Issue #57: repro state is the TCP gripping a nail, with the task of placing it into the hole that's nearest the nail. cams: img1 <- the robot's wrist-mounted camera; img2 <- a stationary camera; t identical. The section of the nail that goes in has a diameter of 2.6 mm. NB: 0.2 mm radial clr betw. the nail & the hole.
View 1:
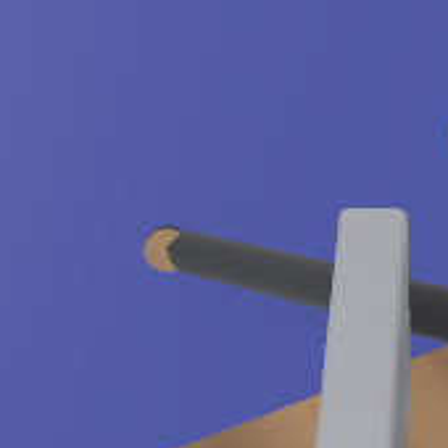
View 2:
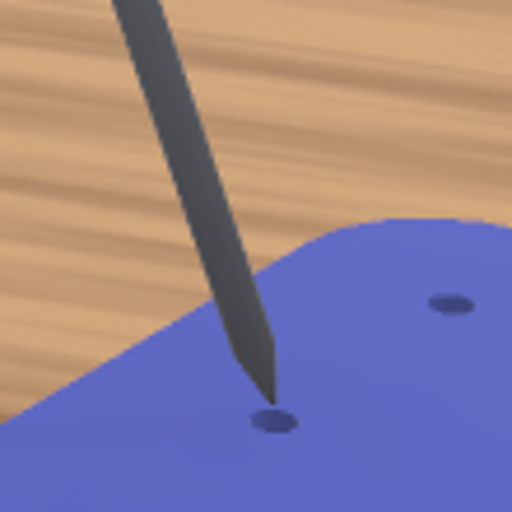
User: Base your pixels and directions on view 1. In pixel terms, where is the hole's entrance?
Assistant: (167, 248)
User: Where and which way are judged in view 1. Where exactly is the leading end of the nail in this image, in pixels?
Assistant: (168, 247)
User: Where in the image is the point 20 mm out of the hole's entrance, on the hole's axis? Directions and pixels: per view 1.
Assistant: (171, 216)
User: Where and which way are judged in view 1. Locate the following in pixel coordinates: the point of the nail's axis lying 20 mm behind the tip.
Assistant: (284, 275)
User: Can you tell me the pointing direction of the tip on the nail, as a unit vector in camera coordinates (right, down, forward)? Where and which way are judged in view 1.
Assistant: [-0.43, -0.06, 0.90]
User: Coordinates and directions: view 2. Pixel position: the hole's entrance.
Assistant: (273, 421)
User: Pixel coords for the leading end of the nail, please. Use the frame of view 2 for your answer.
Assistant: (273, 403)
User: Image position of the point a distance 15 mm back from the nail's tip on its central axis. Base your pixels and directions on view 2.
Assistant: (198, 185)
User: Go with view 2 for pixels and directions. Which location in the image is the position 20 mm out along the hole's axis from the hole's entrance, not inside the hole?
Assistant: (297, 106)
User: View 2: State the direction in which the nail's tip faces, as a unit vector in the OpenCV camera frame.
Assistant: [0.33, 0.84, 0.43]
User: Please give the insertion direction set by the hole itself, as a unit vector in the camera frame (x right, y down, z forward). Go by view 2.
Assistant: [-0.02, 0.90, 0.43]
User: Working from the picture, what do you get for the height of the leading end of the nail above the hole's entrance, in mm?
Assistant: 1
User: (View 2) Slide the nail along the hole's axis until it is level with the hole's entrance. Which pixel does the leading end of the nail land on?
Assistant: (271, 420)
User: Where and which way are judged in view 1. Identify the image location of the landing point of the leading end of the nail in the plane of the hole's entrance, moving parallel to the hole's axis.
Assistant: (168, 249)
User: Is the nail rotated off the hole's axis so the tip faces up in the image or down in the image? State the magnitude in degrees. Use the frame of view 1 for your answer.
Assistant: 9.1 deg up
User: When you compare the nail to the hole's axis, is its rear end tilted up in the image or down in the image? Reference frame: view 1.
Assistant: down
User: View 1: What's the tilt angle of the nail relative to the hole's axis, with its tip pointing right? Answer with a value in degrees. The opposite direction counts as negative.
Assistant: -18.2
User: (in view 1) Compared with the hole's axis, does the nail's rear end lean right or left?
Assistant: right
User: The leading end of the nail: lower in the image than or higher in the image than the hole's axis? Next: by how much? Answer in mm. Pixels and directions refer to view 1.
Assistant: 0 mm
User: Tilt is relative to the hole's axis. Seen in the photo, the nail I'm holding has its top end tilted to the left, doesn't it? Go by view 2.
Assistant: Yes
